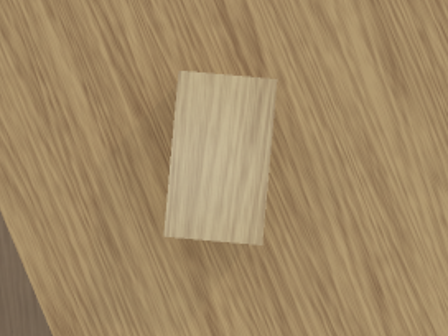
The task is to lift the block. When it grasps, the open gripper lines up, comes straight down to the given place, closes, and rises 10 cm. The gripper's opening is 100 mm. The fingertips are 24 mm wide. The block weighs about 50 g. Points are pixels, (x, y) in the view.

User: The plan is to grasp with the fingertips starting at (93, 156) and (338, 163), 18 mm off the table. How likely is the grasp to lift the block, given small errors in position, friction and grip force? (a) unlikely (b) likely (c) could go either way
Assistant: b
